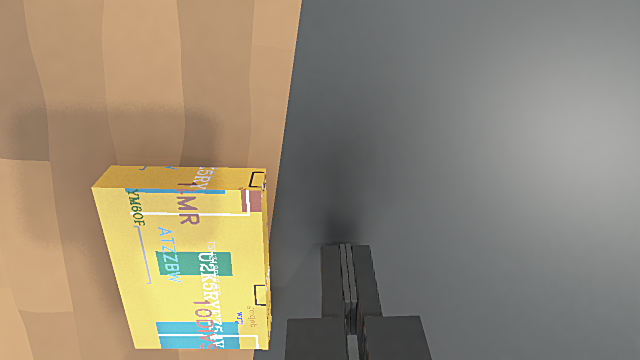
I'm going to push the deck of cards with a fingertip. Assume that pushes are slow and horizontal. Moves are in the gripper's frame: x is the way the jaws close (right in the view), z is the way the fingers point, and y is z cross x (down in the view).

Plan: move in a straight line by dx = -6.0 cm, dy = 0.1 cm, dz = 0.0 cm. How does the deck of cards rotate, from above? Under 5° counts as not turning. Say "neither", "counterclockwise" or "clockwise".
neither
